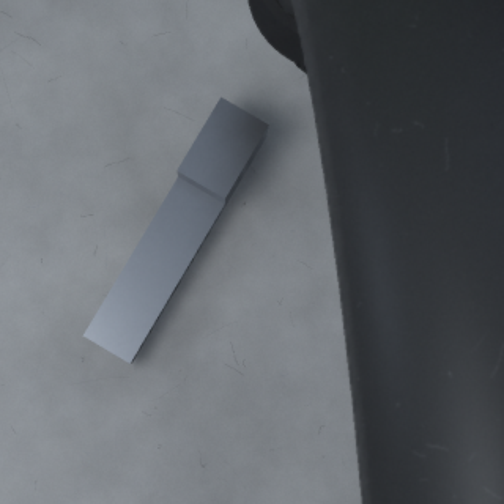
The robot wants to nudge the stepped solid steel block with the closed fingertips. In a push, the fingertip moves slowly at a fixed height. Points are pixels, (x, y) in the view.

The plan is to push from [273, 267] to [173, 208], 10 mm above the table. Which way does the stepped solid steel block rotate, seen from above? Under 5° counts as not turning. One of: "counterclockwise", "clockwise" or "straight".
clockwise
